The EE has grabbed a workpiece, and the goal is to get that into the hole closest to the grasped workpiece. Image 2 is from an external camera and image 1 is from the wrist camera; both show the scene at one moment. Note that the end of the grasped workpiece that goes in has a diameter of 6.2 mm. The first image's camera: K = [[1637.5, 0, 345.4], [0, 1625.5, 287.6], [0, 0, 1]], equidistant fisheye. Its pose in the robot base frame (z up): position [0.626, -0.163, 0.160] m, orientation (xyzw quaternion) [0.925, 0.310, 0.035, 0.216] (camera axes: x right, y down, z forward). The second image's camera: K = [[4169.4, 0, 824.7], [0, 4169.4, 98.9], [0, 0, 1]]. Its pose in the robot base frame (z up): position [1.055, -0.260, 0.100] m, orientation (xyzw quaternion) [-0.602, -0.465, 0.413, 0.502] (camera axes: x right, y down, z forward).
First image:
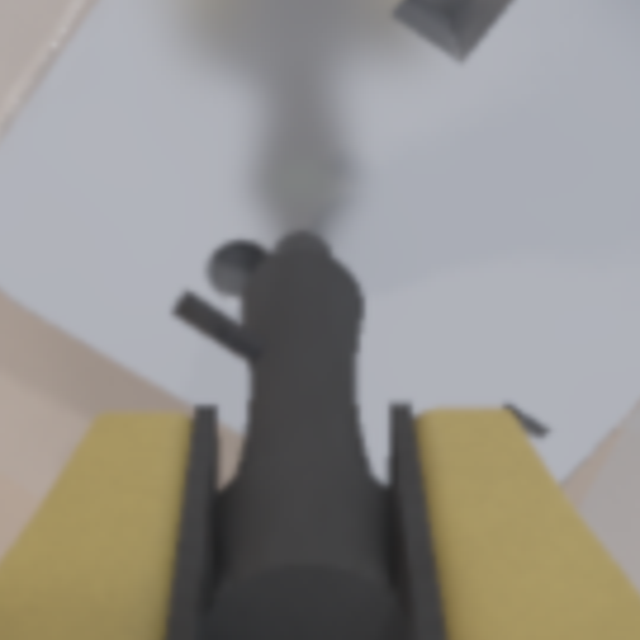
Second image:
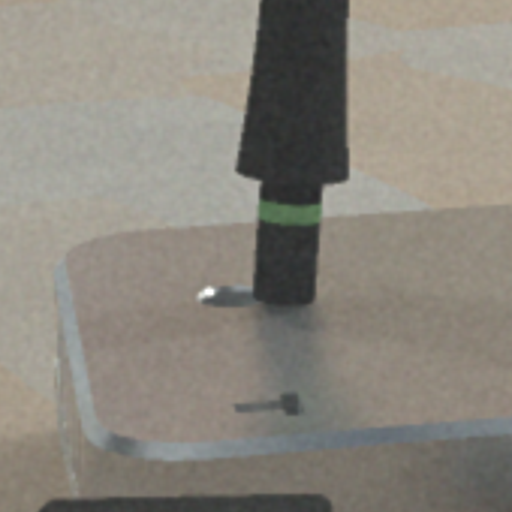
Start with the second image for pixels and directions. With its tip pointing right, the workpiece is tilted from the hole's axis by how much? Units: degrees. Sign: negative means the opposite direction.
-6

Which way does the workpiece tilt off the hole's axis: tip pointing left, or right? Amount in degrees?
Left, 6 degrees

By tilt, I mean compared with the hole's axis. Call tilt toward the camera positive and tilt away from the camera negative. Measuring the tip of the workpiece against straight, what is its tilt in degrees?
+5°

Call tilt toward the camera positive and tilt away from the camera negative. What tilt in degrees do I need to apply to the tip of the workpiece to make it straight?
-5°

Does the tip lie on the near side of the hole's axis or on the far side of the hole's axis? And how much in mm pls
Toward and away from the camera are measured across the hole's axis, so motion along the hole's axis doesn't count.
Near side, 3.4 mm

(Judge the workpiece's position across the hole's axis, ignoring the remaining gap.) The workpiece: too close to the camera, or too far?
Too close
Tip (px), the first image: (301, 260)
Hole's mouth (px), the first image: (241, 271)
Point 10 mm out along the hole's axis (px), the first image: (238, 323)
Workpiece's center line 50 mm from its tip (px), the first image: (304, 512)
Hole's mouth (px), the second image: (233, 296)
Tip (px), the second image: (283, 299)
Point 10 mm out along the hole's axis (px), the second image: (229, 199)
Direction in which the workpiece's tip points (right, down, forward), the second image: [-0.09, 0.98, 0.16]
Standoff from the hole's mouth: 0.6 mm
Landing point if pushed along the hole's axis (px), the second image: (283, 304)
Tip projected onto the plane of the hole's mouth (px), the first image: (301, 257)
